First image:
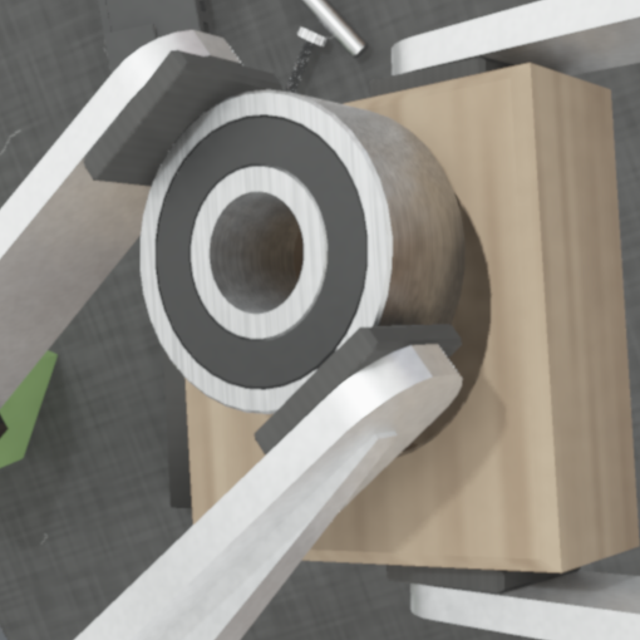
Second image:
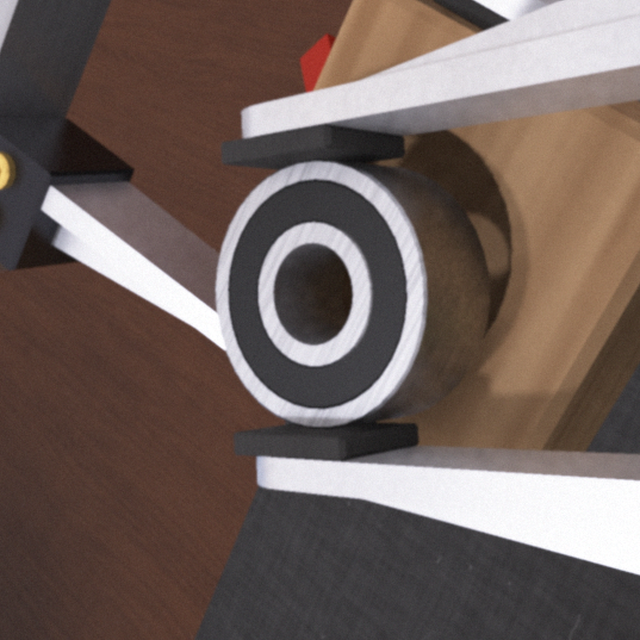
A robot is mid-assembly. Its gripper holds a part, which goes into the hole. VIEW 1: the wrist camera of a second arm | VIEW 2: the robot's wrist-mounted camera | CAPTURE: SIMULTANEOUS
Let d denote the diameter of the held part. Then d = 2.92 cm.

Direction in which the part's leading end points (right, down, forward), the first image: [0.51, -0.03, 0.86]

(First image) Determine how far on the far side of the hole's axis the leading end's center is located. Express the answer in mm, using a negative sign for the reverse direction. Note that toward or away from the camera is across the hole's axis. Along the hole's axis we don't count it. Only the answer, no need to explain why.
+2

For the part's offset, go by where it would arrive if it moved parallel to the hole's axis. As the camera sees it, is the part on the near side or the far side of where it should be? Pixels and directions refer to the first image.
the far side
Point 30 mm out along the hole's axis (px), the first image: (121, 302)

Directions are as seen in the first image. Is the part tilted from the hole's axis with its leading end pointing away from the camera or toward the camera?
Away

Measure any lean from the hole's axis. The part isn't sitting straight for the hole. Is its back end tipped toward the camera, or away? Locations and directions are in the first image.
Toward
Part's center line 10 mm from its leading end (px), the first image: (273, 253)
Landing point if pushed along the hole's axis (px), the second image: (385, 291)
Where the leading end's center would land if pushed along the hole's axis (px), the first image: (345, 257)

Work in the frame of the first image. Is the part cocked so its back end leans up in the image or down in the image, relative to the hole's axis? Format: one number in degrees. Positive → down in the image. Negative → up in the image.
+1
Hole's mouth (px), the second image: (392, 247)
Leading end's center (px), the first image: (338, 256)
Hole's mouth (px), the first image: (361, 306)
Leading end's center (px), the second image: (379, 292)
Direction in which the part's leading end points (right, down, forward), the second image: [0.65, -0.01, 0.76]
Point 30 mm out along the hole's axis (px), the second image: (223, 258)
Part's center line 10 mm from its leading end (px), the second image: (326, 293)

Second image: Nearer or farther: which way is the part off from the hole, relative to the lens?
Farther

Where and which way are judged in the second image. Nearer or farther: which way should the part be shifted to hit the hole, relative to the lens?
Nearer
